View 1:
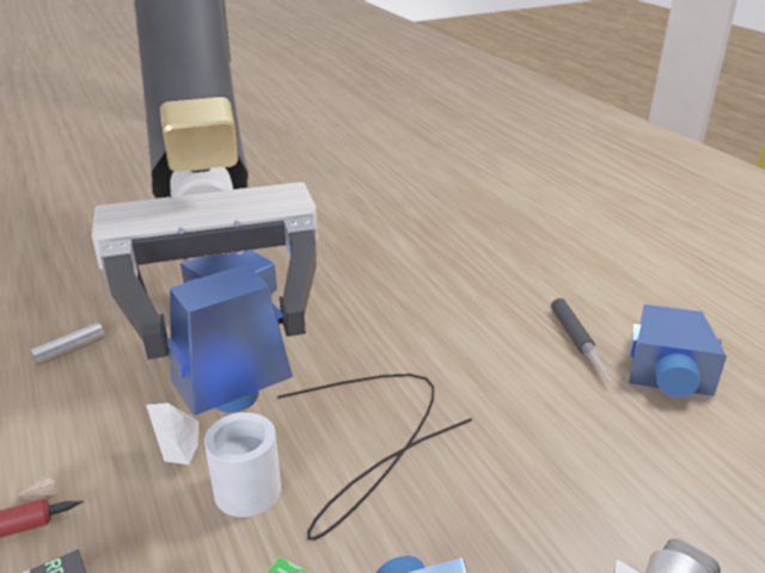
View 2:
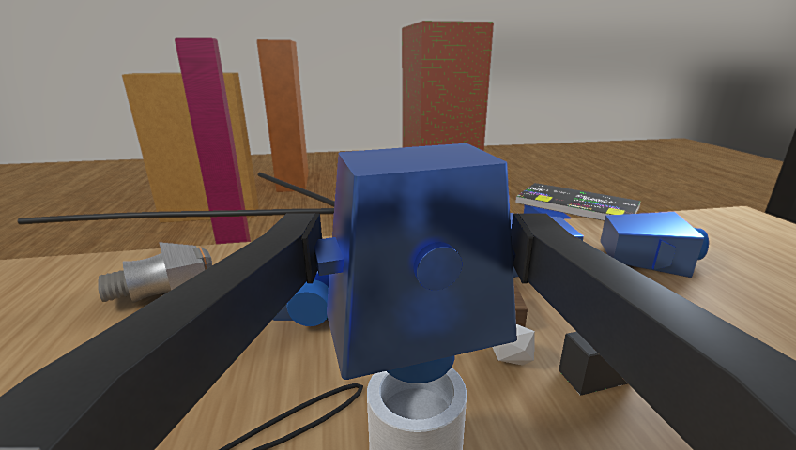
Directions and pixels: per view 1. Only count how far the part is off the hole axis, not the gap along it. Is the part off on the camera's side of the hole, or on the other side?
the other side

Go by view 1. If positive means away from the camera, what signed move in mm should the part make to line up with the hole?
-7 mm
